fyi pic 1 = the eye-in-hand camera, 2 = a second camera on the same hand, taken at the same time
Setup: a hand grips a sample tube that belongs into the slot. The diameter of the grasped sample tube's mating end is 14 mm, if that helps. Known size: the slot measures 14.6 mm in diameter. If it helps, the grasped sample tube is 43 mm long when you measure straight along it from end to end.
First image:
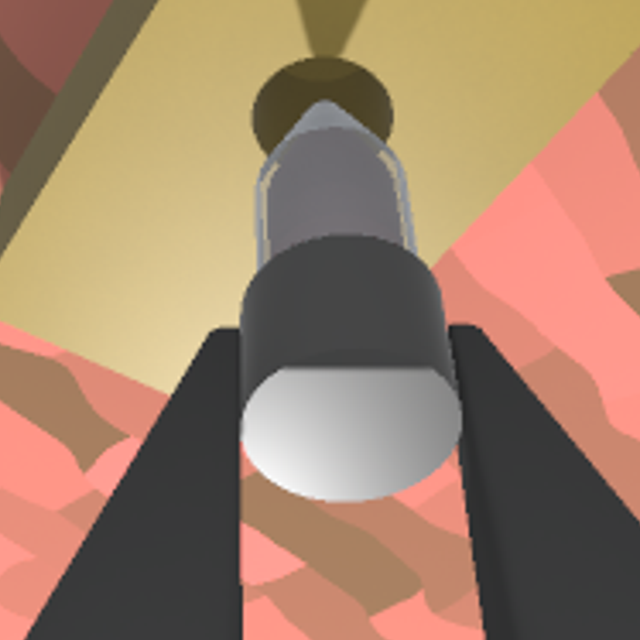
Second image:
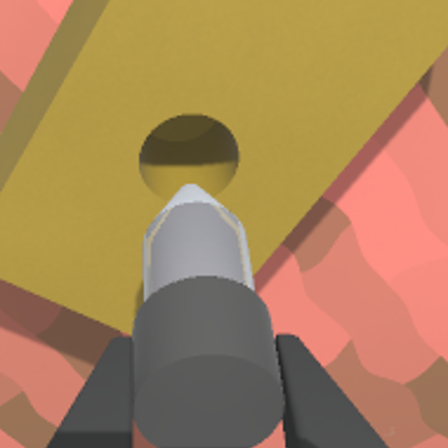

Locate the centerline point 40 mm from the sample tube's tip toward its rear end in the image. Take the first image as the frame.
(348, 401)
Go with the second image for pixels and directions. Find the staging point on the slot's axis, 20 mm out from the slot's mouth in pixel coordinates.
(202, 240)
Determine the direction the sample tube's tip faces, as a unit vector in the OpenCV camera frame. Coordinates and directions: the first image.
[-0.01, -0.72, 0.70]
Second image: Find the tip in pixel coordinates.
(190, 194)
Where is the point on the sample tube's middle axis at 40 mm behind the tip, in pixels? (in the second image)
(207, 390)
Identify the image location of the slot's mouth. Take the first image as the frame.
(322, 119)
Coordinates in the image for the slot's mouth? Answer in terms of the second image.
(189, 160)
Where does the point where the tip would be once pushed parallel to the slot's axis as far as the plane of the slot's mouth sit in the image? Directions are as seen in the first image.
(324, 93)
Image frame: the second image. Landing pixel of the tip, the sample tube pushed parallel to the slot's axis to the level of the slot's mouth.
(187, 179)
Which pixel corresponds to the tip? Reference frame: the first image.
(324, 116)
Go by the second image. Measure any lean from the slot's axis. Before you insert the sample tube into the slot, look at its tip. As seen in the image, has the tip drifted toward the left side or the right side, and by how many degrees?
The right side, 2 degrees
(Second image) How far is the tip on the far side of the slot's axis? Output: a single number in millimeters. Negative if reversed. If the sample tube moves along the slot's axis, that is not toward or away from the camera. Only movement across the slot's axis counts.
3.0
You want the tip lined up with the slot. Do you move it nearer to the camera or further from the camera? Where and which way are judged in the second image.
Nearer
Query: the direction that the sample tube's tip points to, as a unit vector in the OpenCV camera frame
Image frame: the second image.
[-0.01, -0.72, 0.70]
